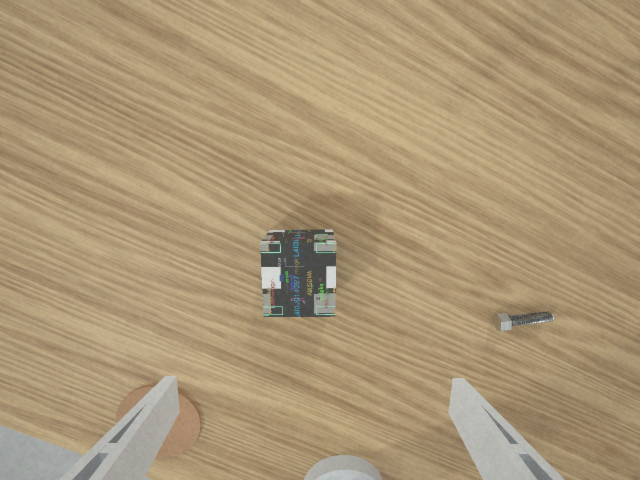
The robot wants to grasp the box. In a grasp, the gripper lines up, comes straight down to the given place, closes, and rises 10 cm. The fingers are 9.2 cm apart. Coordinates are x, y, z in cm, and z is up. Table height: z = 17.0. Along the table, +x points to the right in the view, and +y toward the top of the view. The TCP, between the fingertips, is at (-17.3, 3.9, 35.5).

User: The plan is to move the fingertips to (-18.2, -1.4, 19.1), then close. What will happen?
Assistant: The fingers miss it, and close on air.

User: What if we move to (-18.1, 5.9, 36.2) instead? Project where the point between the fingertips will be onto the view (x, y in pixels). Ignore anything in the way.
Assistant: (291, 355)

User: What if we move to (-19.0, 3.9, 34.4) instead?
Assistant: (271, 375)

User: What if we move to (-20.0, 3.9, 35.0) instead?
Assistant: (240, 386)
